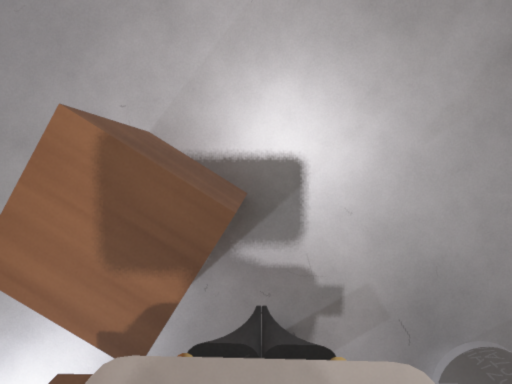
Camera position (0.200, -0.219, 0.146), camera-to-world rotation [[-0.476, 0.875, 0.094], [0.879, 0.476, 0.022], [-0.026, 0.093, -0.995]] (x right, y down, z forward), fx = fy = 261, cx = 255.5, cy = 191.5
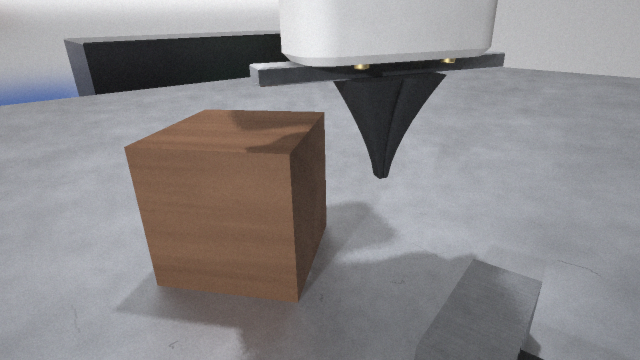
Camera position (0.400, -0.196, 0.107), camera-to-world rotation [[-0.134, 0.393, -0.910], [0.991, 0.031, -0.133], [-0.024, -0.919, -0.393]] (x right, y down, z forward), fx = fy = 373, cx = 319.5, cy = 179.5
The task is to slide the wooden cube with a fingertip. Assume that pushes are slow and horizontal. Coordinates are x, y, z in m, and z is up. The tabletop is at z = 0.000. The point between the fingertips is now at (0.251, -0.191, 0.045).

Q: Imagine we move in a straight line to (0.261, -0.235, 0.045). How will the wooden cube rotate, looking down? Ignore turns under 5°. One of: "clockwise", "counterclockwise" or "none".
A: clockwise

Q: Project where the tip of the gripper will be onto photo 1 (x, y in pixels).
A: (155, 281)

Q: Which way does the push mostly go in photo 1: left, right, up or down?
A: left

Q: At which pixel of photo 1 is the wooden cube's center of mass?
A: (144, 222)

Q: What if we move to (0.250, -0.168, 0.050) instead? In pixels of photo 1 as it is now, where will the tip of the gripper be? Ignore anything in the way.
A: (317, 342)

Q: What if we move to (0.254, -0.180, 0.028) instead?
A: (280, 306)

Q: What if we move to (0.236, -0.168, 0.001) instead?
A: (309, 266)

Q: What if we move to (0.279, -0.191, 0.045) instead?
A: (230, 365)

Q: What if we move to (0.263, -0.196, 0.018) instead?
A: (243, 295)

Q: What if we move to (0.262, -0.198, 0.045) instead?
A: (235, 325)

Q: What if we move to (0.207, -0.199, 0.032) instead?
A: (293, 201)
